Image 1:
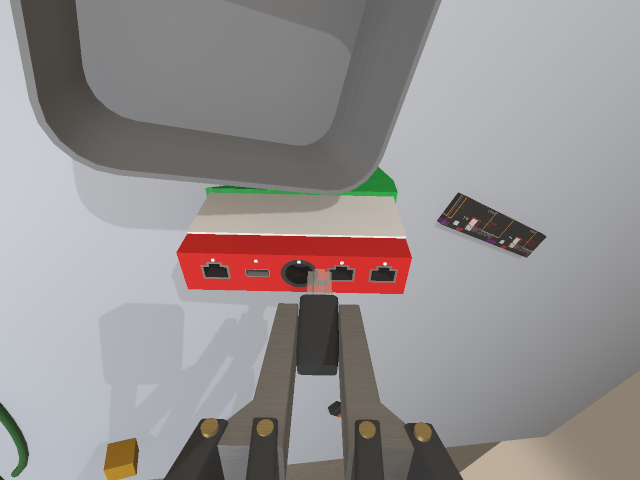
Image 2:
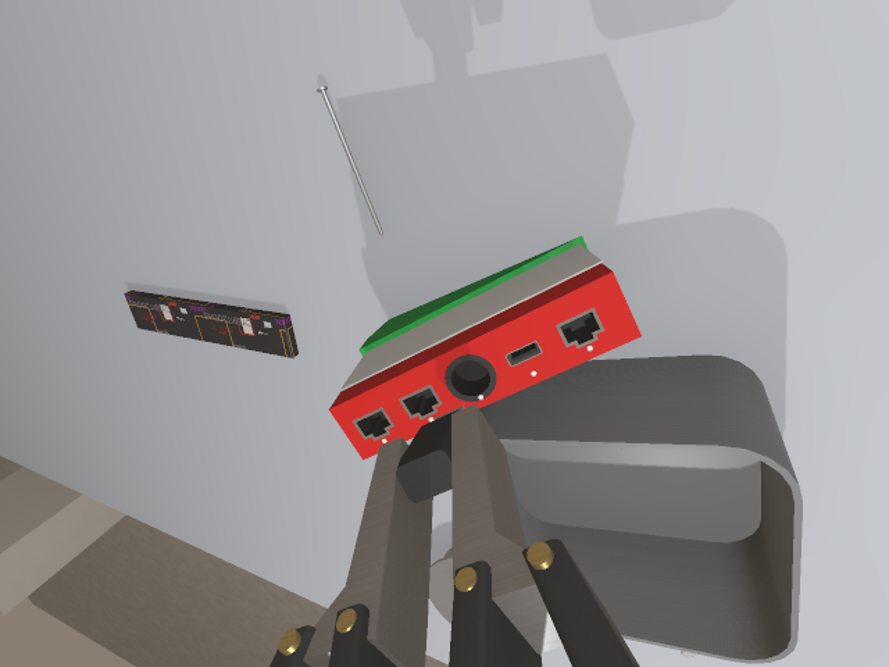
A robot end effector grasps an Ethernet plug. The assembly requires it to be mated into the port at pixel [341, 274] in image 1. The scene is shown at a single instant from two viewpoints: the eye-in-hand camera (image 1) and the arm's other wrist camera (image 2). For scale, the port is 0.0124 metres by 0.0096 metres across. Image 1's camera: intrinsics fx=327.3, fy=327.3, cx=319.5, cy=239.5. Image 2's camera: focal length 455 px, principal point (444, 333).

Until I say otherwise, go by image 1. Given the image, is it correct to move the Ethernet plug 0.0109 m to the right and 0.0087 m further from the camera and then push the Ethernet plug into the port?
Not yet. Swing the Ethernet plug's back end 11° nearer to the camera, pivoting on its tip. Then make that move, and guide it straight in.
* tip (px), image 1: (319, 275)
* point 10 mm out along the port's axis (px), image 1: (341, 288)
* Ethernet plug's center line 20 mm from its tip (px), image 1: (318, 310)
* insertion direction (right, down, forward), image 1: [0.02, -0.60, 0.80]
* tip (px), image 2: (454, 418)
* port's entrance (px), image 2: (420, 401)
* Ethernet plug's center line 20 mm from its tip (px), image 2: (444, 439)
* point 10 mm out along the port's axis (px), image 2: (416, 414)
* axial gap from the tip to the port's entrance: 0.0093 m
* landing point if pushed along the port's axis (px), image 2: (455, 407)
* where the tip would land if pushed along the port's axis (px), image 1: (320, 262)
